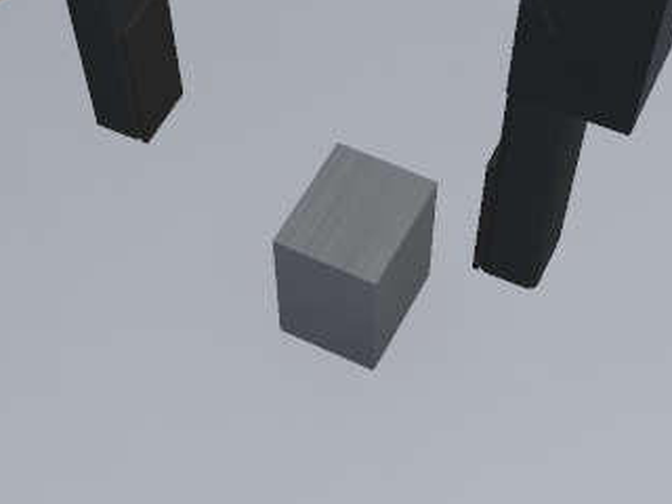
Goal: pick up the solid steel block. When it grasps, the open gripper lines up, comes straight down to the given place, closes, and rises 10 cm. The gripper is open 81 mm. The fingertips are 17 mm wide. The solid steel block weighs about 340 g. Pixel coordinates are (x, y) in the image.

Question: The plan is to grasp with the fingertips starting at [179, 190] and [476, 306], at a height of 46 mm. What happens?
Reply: The fingers miss it, and close on air.
